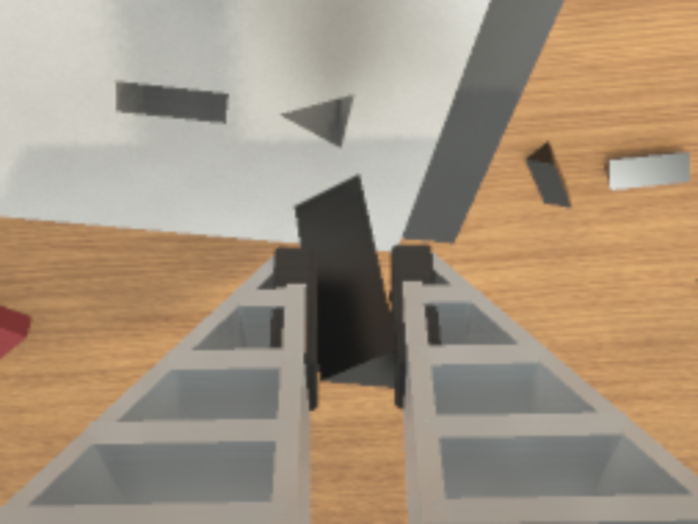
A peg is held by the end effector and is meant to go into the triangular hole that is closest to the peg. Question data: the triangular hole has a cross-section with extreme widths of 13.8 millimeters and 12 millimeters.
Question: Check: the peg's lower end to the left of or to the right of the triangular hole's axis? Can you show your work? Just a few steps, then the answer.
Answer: Tip at (337, 200), triangular hole at (324, 119)
Gap along the axis ≈ 13.6 mm
Pushed straight in, it lands at (337, 139)
Its miss has a component of 12.6 px right
Scale that way ≈ 5.77 px/mm
Offset = 12.6 / 5.77 = 2.2 mm
Answer: right

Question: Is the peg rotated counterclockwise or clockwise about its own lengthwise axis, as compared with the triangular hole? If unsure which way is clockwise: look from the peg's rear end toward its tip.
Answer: counterclockwise

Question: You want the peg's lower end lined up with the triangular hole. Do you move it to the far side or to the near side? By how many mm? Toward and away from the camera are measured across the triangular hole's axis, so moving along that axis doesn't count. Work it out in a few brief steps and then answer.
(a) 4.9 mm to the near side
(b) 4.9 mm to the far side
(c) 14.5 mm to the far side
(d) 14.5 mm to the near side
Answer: Tip at (337, 200), triangular hole at (324, 119)
Gap along the axis ≈ 13.6 mm
Pushed straight in, it lands at (337, 139)
Its miss has a component of 19.4 px to the far side
Scale that way ≈ 3.93 px/mm
Offset = 19.4 / 3.93 = 4.9 mm
Answer: a

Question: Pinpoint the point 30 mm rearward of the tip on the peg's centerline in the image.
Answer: (370, 366)

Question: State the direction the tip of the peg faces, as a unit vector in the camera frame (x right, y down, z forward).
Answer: [-0.16, -0.75, 0.64]

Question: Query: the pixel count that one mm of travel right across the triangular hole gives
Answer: 5.8

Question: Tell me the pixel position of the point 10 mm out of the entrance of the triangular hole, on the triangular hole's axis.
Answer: (324, 163)

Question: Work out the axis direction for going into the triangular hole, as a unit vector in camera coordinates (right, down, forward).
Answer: [-0.01, -0.74, 0.67]

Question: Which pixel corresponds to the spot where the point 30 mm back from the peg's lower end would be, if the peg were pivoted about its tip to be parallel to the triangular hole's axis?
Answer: (339, 366)
